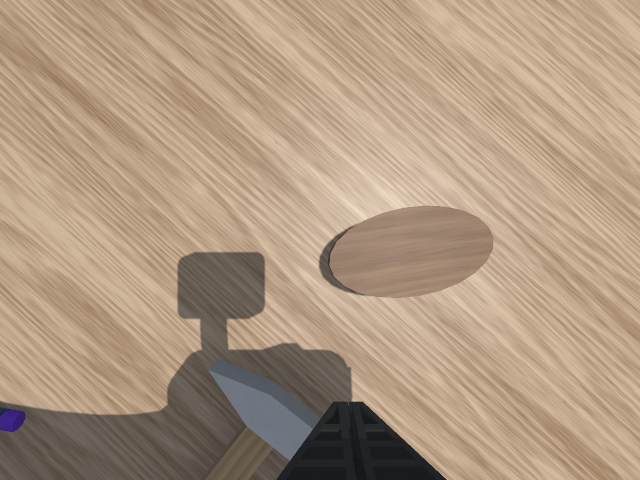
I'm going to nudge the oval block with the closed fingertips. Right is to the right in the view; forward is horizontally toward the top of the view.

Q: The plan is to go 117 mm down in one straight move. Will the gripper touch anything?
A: Yes
